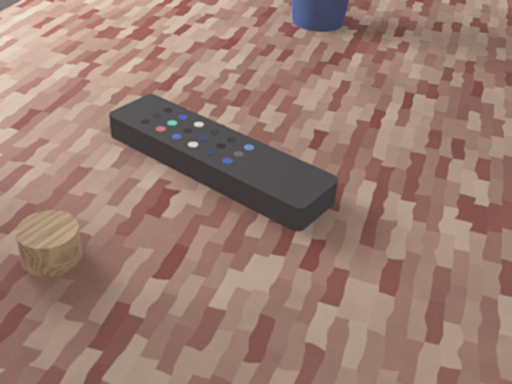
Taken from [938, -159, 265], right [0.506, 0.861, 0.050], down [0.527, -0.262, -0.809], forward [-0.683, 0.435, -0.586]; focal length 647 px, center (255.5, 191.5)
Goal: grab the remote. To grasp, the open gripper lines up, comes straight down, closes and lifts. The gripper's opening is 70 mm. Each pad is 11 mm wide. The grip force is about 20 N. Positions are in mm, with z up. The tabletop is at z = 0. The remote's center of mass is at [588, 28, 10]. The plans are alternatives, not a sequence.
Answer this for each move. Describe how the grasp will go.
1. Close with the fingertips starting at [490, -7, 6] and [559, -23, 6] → It slips out as the fingers close.
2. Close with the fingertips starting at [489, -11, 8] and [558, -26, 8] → It slips out as the fingers close.
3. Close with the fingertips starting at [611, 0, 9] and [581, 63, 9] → It's held firmly, and lifts cleanly.
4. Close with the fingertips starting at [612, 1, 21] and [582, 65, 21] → The fingers miss it, and close on air.
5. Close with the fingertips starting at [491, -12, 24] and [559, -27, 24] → The fingers miss it, and close on air.
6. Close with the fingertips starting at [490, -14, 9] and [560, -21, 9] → It slips out as the fingers close.
